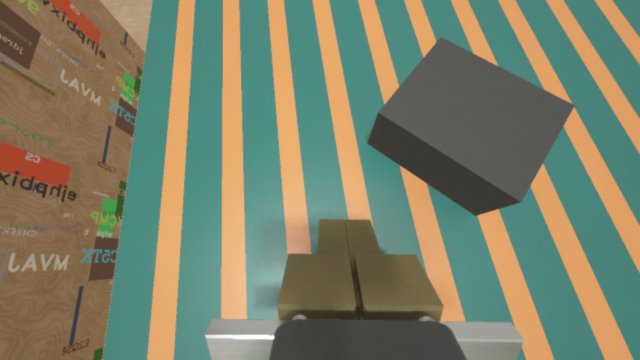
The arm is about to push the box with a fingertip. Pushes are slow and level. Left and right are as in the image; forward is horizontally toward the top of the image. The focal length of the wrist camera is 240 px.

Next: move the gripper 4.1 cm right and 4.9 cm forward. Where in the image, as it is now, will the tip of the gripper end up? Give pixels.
[409, 143]

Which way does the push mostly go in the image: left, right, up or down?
up

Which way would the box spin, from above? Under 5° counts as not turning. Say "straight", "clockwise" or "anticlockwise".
clockwise

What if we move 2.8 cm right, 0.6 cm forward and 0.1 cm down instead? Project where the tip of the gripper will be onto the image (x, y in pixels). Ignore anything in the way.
[395, 214]
